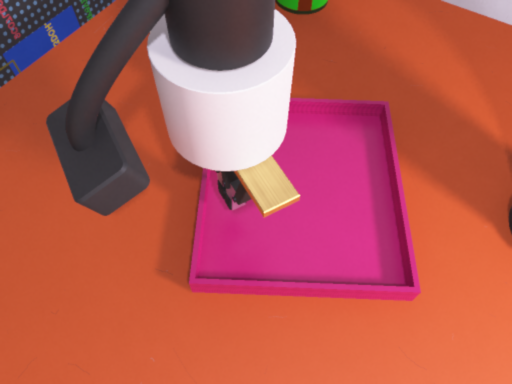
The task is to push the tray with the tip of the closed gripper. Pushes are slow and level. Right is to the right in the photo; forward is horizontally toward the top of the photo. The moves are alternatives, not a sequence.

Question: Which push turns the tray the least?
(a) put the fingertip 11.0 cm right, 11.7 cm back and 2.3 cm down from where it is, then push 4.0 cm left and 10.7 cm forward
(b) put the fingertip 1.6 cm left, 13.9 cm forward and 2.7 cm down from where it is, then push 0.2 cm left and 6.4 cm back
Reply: (a)

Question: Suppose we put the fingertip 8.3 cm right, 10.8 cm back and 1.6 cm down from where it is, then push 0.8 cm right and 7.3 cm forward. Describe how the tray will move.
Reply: It slides, and turns counterclockwise by about 10° (seen from above).

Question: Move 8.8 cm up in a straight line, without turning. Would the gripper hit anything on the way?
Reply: No.
